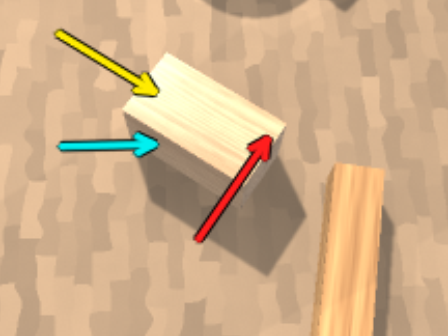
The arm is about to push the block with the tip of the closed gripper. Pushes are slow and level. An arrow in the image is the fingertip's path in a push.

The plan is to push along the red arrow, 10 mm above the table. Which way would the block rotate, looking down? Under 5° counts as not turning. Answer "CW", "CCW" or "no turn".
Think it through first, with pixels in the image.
The push goes from (198, 239) to (267, 139).
In the image, it goes mostly up.
The center of mass is at (204, 132). Projected to the push's height, it's at (204, 138).
The push's line passes right of the center of mass.
Pushing up, right of the center of mass, turns it counterclockwise.
Answer: CCW
